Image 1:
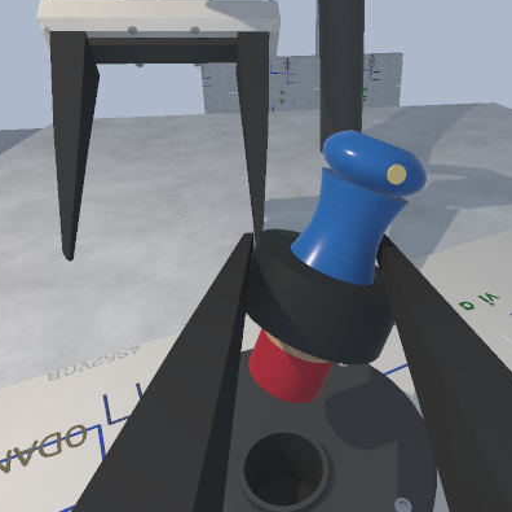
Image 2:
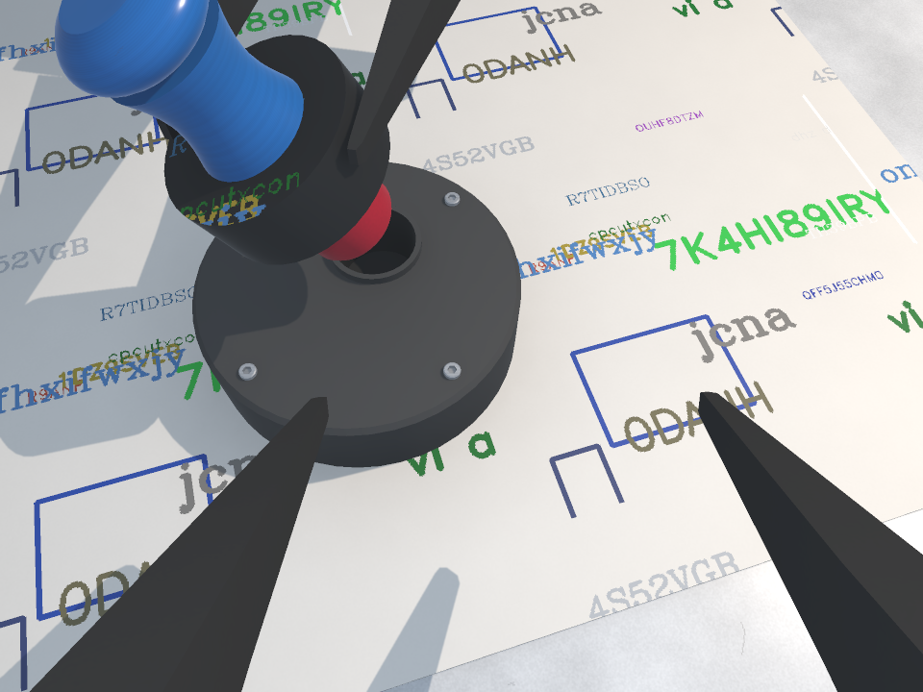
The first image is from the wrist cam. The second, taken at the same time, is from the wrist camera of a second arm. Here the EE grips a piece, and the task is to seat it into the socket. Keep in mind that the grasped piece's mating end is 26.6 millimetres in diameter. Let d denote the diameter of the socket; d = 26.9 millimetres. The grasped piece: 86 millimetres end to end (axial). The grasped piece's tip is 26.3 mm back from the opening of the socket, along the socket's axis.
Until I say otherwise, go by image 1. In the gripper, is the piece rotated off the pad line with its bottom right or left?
Left
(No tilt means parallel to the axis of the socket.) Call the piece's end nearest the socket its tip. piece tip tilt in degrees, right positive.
-22.3
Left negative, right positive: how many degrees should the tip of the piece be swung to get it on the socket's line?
22.3°
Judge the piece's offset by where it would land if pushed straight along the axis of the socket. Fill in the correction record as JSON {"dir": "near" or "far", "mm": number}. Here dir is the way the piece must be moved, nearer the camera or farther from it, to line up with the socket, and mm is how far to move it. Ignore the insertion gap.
{"dir": "near", "mm": 13.3}
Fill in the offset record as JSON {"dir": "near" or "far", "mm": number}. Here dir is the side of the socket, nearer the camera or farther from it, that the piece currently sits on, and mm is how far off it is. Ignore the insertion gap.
{"dir": "far", "mm": 13.3}
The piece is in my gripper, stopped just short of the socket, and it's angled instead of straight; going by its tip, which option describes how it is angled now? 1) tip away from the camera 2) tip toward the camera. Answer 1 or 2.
2
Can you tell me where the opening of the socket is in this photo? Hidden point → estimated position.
(283, 466)
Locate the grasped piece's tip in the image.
(283, 377)
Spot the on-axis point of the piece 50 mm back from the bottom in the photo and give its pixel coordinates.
(338, 246)
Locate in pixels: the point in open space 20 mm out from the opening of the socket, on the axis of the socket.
(282, 422)
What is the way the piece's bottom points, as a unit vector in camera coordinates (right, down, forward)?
[-0.35, 0.92, 0.19]
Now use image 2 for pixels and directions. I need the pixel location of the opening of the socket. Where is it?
(374, 239)
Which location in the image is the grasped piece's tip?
(352, 220)
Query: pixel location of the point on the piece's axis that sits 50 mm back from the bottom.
(233, 110)
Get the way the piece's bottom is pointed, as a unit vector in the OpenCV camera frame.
[0.40, 0.34, 0.85]
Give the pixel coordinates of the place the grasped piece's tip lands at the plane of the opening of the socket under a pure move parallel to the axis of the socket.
(362, 273)
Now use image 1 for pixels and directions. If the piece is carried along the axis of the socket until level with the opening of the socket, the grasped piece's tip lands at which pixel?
(285, 432)
